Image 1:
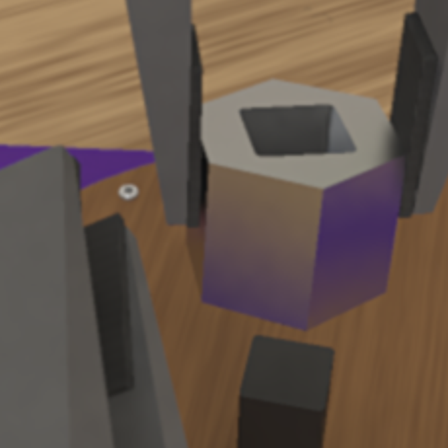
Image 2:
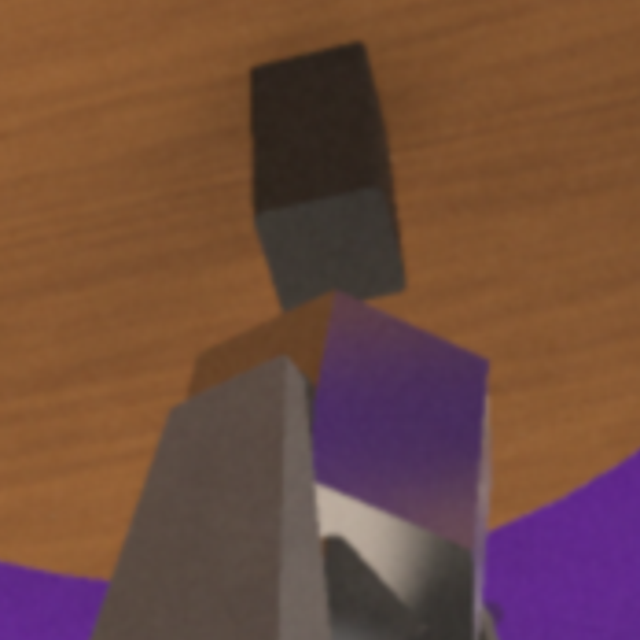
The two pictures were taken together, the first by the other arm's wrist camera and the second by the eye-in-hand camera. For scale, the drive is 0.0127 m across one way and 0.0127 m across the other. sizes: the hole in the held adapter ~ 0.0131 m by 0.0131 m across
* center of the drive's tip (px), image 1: [287, 371]
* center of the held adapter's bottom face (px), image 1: [282, 267]
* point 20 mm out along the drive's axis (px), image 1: [295, 279]
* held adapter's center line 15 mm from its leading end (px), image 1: [291, 176]
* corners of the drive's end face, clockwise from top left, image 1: [253, 333], [335, 348], [323, 411], [238, 395]
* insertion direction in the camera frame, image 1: [0.07, 0.74, 0.67]
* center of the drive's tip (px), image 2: [331, 254]
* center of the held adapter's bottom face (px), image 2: [347, 417]
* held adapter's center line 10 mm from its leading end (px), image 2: [334, 498]
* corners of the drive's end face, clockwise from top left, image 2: [250, 215], [381, 185], [408, 291], [284, 318]
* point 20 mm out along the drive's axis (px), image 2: [341, 387]
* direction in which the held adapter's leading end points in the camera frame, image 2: [0.12, -0.72, 0.68]
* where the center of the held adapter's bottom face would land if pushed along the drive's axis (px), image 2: [335, 269]
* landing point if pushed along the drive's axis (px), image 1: [274, 369]

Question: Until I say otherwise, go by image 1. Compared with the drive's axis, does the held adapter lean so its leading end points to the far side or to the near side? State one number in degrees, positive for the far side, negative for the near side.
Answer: -10

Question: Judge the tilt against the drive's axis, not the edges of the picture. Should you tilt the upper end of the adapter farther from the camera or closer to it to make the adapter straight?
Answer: closer

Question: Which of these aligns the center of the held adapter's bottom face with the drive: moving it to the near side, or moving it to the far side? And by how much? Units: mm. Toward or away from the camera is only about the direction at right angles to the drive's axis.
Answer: 0.2 mm to the near side

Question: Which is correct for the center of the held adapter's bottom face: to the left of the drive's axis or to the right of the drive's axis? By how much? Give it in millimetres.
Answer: 1.9 mm left

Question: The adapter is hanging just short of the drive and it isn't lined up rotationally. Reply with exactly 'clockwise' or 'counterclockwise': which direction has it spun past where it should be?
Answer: counterclockwise

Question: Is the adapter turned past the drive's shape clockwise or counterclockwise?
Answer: counterclockwise

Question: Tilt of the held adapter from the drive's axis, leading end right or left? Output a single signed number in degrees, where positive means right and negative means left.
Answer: -1
